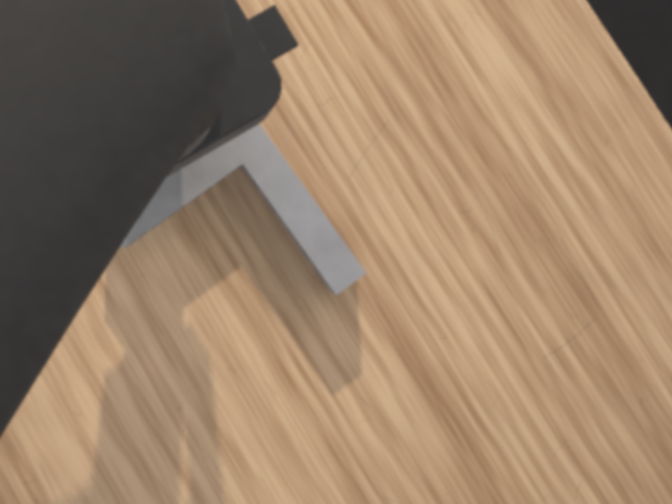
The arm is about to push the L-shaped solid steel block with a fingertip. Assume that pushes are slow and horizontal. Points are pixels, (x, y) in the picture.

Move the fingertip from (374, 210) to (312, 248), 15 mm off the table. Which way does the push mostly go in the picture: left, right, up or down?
left

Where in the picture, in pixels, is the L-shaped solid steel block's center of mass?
(240, 198)

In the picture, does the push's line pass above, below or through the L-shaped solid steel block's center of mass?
Below it

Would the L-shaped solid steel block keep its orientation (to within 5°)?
No.
